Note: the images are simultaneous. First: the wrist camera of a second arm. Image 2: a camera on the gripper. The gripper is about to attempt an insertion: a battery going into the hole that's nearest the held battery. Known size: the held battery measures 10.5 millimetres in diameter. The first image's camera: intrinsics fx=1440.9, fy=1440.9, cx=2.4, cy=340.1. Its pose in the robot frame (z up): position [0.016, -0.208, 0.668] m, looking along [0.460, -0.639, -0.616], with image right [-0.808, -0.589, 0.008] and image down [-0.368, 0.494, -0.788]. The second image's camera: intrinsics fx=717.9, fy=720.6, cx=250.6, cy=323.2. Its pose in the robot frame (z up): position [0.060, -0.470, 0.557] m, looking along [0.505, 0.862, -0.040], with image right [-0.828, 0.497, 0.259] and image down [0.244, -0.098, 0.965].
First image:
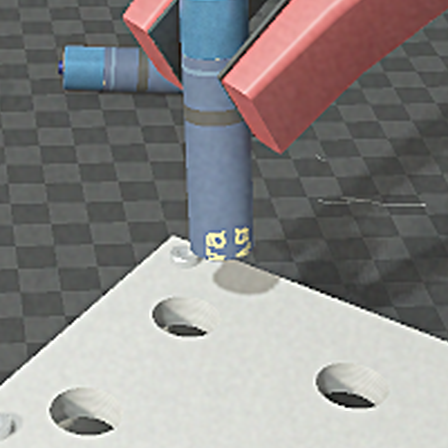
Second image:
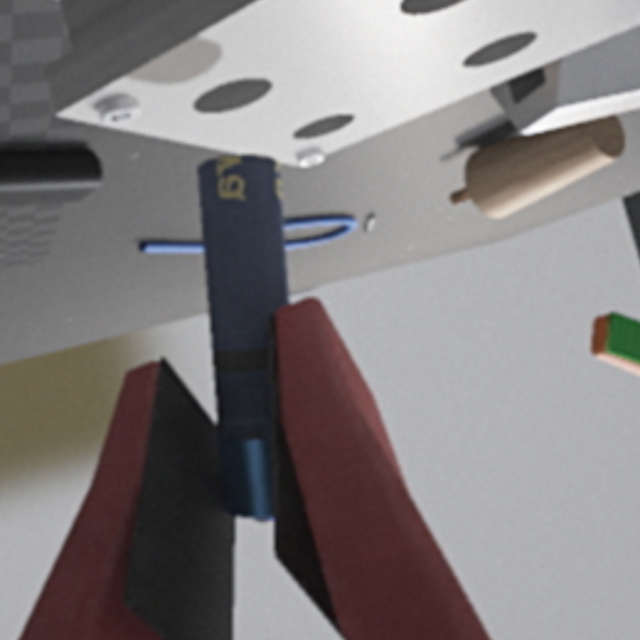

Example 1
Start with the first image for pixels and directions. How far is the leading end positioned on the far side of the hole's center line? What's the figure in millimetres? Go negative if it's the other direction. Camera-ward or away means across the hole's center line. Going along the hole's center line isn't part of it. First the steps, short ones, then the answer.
The first image: leading end at (221, 248), hole at (186, 316)
The second image: leading end at (237, 162), hole at (232, 96)
Let g be the gap along the axis, d the offset away from the first image's camera, and s the offset to the right in the first image
s ≈ 4.6 mm
In the first image it looks 11.9 mm out along the axis: 0.8 g + 0.6 d - 0.01 s = 11.9
In the second image it looks 7.9 mm out along the axis: 0.94 g - 0.2 d - 0.27 s = 7.9
Solving: g = 10.9 mm, d = 5.4 mm
Answer: +5.4
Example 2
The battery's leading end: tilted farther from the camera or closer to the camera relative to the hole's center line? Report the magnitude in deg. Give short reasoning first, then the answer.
If it were straight, the battery would be seen about 56° from end-on
It's seen about 64° from end-on
Its rear end leans 64 - 56 = 8° farther from the camera, so its leading end points closer to the camera
Answer: Closer, 8°
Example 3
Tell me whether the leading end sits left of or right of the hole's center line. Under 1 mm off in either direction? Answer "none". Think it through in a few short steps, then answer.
Leading end at (221, 248), hole at (186, 316)
Gap along the axis ≈ 10.8 mm
Pushed straight in, it lands at (215, 300)
Its miss has a component of 27.3 px right
Scale that way ≈ 5.94 px/mm
Offset = 27.3 / 5.94 = 4.6 mm
Answer: Right
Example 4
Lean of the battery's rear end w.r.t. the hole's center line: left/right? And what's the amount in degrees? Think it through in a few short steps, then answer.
Leading end at (221, 248)
30 mm back along its center line: (216, 75)
If it were straight, that would be at (241, 86)
The difference has a component of 26.6 px left
At about 6.51 px/mm, that's 26.6 / 6.51 = 4.1 mm
Its rear end leans asin(4.1 / 30) = 8° that way, so its leading end points right
Answer: Left, 8°
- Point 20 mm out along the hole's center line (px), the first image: (197, 216)
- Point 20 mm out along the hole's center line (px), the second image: (270, 236)
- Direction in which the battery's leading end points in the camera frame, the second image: [-0.08, -1.00, 0.00]
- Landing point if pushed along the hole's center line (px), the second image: (215, 81)
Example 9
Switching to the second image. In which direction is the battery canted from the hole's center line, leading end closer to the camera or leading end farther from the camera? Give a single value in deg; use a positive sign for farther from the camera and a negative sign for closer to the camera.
-2
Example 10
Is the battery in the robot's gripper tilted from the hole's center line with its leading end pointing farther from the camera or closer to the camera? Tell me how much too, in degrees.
Closer, 2°
